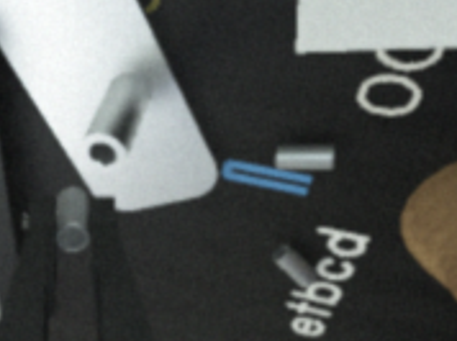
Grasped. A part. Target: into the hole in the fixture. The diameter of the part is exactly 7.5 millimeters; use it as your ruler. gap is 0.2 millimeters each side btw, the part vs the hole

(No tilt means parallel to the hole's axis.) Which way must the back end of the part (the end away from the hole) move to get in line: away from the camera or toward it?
Away from the camera

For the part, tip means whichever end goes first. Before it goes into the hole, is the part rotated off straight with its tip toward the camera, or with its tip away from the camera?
It's rotated with its tip away from the camera.

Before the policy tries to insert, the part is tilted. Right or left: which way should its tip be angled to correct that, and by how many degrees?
Right, 12.9 degrees

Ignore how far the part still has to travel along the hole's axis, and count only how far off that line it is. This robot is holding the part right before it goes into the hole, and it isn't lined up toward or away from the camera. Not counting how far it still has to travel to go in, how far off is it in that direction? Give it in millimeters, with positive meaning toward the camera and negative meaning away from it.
+6 mm

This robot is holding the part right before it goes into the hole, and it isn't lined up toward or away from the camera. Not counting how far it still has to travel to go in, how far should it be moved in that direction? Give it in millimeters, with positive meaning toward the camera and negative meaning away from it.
-6 mm

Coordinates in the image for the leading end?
(72, 200)

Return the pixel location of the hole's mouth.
(102, 154)

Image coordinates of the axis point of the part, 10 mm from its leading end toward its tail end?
(72, 223)

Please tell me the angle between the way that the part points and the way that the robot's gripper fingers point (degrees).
0.0

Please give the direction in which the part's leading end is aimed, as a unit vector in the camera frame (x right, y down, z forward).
[0.00, -0.57, 0.82]

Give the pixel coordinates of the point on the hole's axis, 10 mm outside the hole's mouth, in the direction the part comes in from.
(92, 176)

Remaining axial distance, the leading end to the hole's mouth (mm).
27 mm
